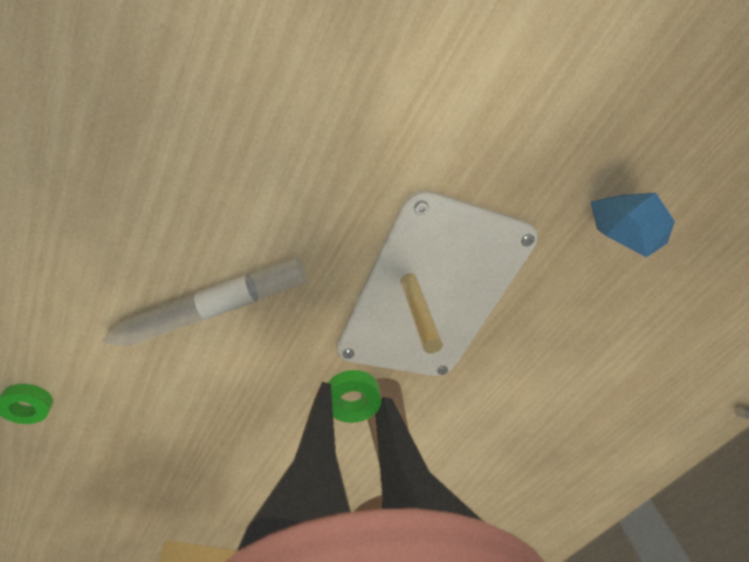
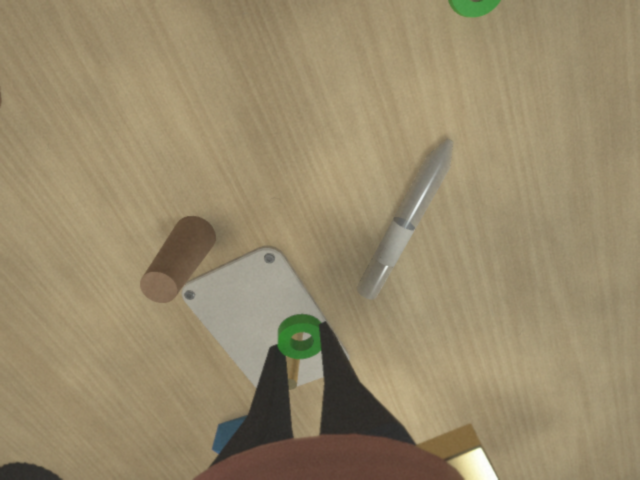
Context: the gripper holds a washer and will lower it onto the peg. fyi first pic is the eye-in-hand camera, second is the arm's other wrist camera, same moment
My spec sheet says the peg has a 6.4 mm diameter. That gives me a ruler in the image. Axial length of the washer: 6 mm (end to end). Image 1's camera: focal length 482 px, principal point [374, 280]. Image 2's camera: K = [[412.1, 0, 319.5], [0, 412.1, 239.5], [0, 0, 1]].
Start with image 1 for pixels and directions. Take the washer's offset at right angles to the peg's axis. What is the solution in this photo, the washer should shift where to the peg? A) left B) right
B

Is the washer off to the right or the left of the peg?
It's off to the left.

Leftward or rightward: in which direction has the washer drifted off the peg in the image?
Leftward

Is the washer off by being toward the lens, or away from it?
Away from the lens, 9.0 mm.

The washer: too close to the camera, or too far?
Too far

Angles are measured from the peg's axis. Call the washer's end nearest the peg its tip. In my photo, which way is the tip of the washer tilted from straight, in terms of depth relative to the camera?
Away from the camera

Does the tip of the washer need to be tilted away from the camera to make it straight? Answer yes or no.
no
